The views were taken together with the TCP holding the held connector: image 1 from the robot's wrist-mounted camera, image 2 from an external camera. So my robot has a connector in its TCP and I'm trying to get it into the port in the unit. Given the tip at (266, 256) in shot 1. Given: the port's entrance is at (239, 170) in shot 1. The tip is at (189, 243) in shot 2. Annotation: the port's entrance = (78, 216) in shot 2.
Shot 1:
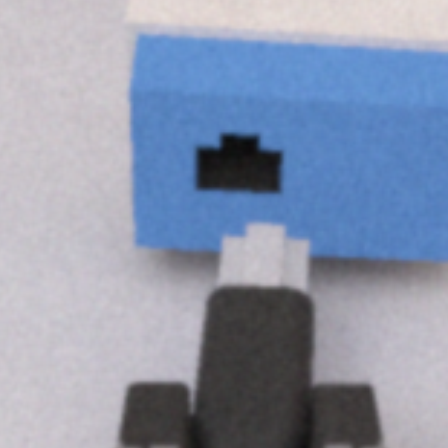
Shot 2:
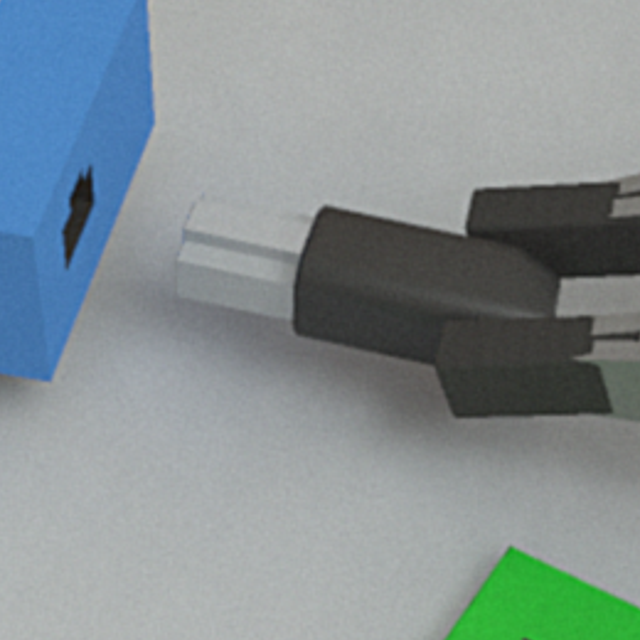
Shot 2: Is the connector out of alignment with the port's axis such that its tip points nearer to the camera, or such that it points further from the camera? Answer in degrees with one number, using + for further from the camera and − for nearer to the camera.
0
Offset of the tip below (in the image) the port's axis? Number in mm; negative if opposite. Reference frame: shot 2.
0.9
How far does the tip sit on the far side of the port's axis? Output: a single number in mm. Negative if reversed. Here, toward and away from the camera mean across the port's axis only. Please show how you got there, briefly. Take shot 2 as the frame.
Shot 2: tip at (189, 243), port at (78, 216)
Shot 1: tip at (266, 256), port at (239, 170)
Let g be the gap along the axis, d the offset away from shot 2's camera, and s the offset downward in shot 2
s ≈ 0.9 mm
In shot 2 it looks 13.7 mm out along the axis: 0.97 g + 0.25 d = 13.7
In shot 1 it looks 4.3 mm across the axis (right is positive): 0.7 d - 0.72 s = 4.3
Solving: g = 12.3 mm, d = 7.1 mm
Final answer: 7.1
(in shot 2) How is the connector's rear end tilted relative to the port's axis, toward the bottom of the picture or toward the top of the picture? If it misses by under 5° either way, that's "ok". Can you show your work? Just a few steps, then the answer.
Tip at (189, 243)
30 mm back along its center line: (425, 295)
If it were straight, that would be at (427, 285)
The difference has a component of 10.5 px toward the bottom of the picture
At about 8.13 px/mm, that's 10.5 / 8.13 = 1.3 mm
Its rear end leans asin(1.3 / 30) = 2° that way, so its tip points toward the top of the picture
Final answer: ok
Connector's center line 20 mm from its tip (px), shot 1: (258, 348)
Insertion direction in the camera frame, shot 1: [-0.05, -0.70, 0.71]
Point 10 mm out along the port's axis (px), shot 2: (159, 230)
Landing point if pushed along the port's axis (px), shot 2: (91, 226)
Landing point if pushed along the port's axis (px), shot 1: (267, 207)
